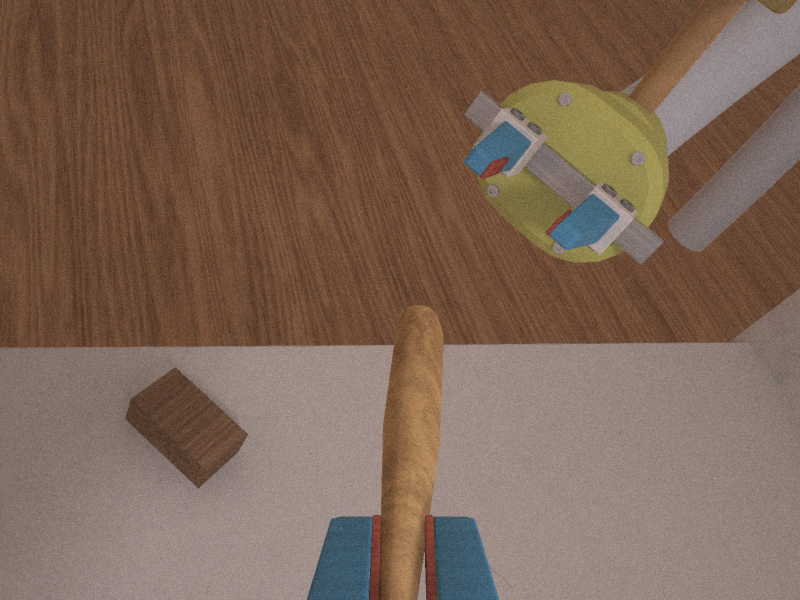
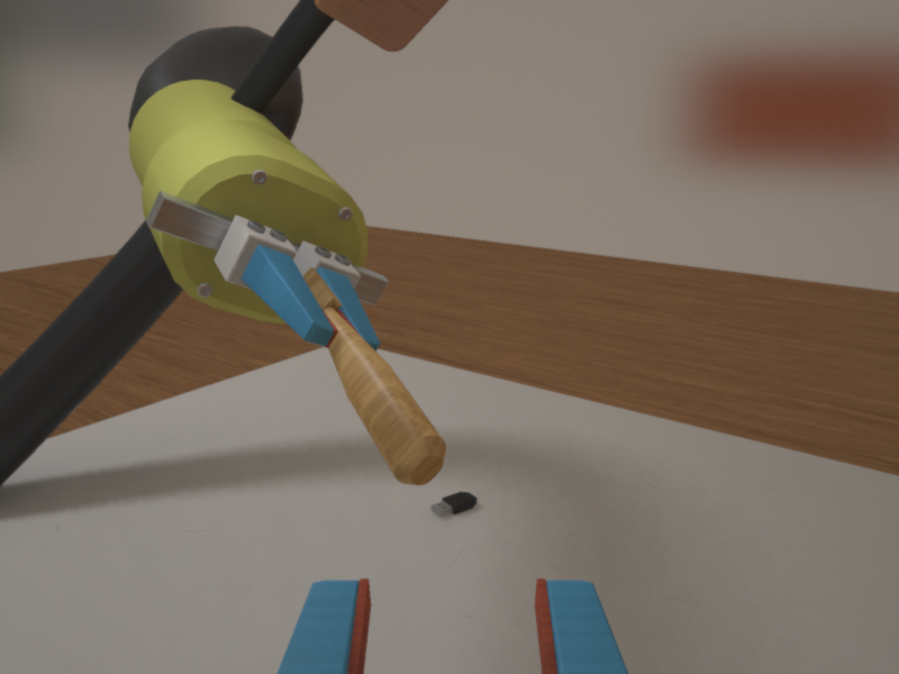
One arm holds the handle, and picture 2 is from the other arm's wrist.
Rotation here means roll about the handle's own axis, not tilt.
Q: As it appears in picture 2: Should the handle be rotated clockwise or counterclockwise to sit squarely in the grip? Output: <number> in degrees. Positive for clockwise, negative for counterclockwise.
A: -17
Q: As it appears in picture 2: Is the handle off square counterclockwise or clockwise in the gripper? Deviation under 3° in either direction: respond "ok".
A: Clockwise
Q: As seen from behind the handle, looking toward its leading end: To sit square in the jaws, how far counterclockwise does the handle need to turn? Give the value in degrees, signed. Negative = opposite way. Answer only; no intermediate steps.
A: -17
